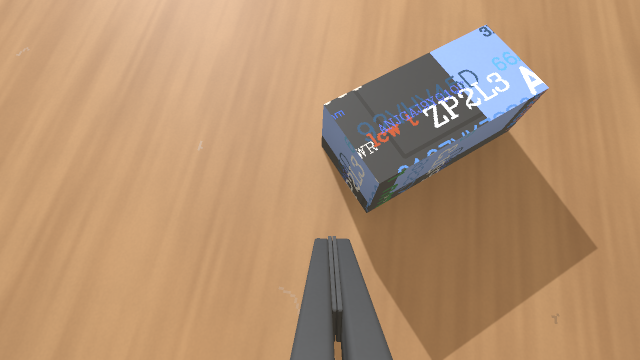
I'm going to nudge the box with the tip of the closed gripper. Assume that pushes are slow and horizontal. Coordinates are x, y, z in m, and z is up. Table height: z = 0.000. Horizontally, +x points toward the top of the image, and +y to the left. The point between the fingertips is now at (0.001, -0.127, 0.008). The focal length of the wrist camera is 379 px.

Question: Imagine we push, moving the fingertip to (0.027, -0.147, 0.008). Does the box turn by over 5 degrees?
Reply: No.
